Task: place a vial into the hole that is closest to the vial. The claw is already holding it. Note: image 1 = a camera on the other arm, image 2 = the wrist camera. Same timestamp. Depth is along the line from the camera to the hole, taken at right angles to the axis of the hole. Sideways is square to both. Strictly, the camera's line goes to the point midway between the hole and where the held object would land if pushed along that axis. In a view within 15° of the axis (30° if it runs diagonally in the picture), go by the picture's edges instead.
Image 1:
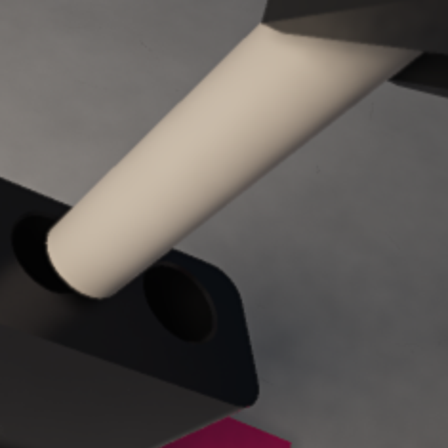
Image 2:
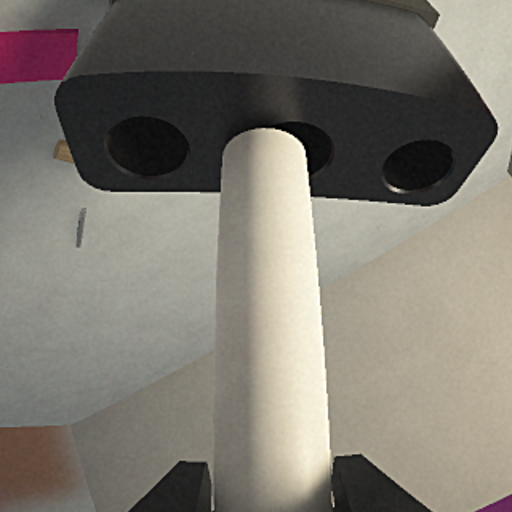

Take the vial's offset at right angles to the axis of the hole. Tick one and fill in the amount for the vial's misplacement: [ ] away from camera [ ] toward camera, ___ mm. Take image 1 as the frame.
Away from camera, 3.9 mm

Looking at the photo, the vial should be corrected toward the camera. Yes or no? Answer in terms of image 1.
Yes

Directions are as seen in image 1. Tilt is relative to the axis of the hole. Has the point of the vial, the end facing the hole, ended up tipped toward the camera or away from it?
Toward the camera

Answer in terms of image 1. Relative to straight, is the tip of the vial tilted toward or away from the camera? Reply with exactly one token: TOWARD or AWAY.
TOWARD

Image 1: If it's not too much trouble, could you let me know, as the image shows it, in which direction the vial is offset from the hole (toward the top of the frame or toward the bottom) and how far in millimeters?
Toward the bottom of the frame, 6.5 mm
